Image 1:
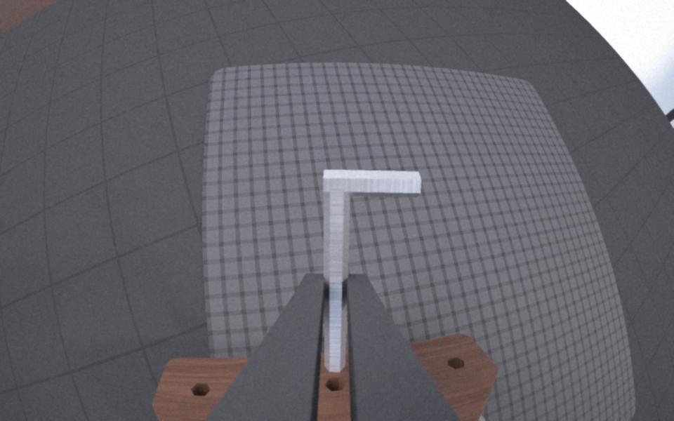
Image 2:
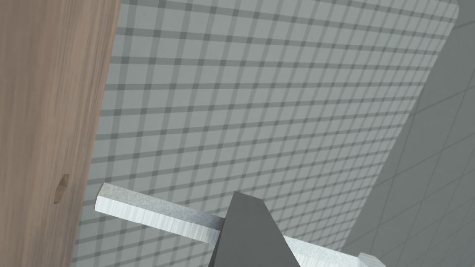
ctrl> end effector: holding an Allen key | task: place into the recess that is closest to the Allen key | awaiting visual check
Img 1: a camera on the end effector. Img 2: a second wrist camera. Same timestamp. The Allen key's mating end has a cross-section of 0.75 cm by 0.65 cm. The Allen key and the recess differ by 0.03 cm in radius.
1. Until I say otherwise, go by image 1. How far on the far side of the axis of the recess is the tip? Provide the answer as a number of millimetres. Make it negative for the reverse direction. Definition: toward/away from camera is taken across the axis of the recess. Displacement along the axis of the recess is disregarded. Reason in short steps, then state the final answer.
Image 1: tip at [334, 367], recess at [335, 384]
Image 2: tip at [98, 196], recess at [61, 188]
Let g be the gap along the axis, d the offset away from image 1's camera, and s the offset to the right in image 1
s ≈ -0.3 mm
In image 1 it looks 6.6 mm out along the axis: 0.7 g + 0.72 d = 6.6
In image 2 it looks 8.3 mm out along the axis: 0.97 g + 0.23 d + 0.12 s = 8.3
Solving: g = 8.3 mm, d = 1.1 mm
So: 1.1

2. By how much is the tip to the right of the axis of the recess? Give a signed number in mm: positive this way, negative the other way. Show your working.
Tip at [334, 367], recess at [335, 384]
Gap along the axis ≈ 8.3 mm
Pushed straight in, it lands at [334, 382]
Its miss has a component of 0.7 px to the left
Scale that way ≈ 2.64 px/mm
Offset = 0.7 / 2.64 = 0.3 mm
So: -0.3

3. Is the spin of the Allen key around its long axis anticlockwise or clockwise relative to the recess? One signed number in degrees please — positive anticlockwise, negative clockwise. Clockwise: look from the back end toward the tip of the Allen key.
-10
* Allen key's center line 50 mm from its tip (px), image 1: [336, 240]
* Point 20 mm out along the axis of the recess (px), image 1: [335, 344]
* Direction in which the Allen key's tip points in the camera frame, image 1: [-0.01, 0.97, 0.25]
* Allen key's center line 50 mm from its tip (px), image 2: [299, 255]
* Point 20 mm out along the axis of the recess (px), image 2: [145, 213]
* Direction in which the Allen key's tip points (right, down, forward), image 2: [-0.95, -0.30, -0.08]
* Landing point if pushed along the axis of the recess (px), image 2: [63, 186]

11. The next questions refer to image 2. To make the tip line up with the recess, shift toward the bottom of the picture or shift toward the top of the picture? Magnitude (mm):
Down, 0.7 mm
